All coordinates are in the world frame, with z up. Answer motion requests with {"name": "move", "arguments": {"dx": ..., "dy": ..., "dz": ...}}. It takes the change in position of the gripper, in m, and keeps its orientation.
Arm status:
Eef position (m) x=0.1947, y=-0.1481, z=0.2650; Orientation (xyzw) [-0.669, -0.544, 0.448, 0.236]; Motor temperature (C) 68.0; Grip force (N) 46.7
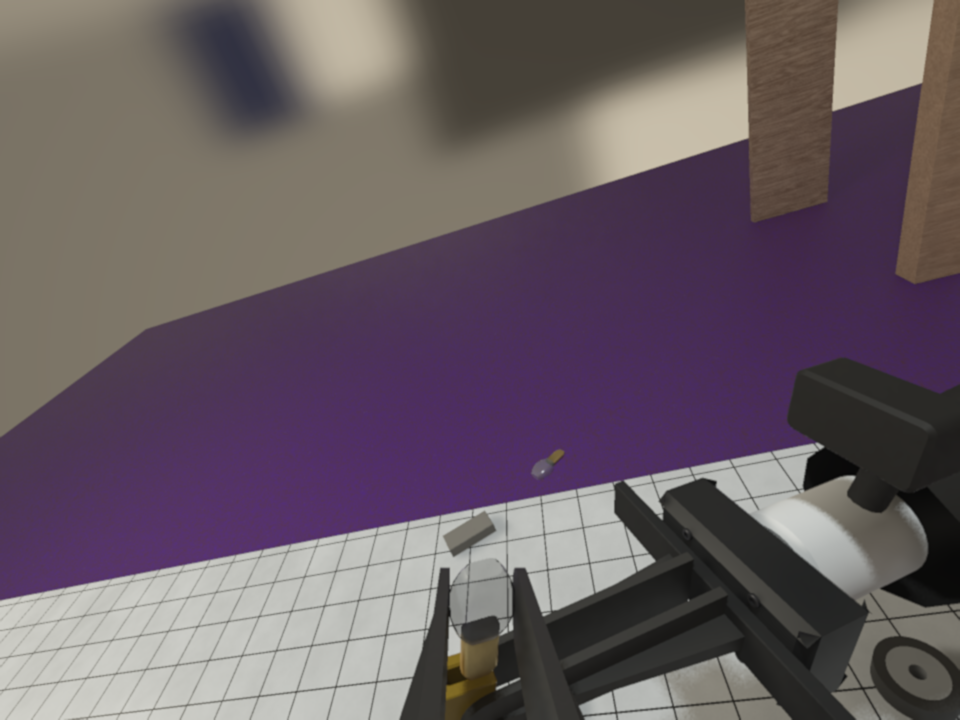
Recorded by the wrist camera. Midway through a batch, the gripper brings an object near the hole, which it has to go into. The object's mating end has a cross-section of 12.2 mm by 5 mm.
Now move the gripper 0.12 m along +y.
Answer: {"name": "move", "arguments": {"dx": 0.0000, "dy": 0.1200, "dz": 0.0000}}
